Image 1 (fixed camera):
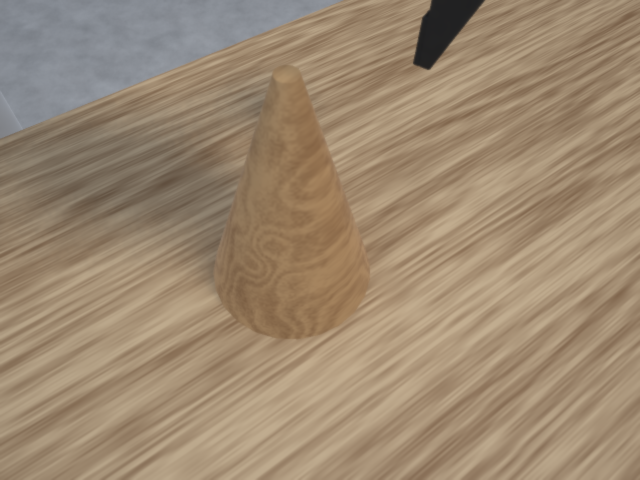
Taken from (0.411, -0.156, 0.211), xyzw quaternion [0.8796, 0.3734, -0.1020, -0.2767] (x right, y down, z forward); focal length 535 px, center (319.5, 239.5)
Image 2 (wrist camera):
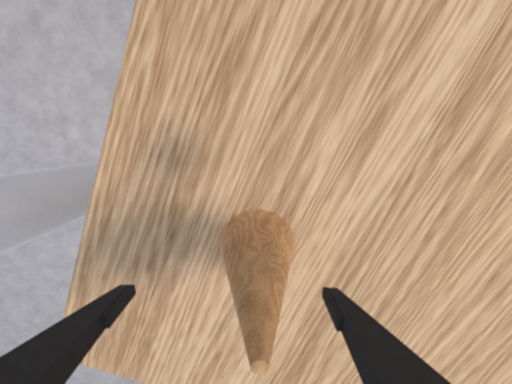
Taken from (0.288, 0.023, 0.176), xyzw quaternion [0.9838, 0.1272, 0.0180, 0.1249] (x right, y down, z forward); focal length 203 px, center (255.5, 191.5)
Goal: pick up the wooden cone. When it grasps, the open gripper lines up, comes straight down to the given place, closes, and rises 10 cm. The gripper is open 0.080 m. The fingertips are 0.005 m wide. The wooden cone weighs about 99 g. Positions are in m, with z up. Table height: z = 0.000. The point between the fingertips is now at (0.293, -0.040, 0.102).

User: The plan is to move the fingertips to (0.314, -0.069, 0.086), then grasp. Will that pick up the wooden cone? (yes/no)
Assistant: yes

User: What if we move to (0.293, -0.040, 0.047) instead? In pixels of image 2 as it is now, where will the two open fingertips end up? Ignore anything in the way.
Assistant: (181, 232) and (296, 233)

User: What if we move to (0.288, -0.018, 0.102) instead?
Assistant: (128, 239) and (327, 243)
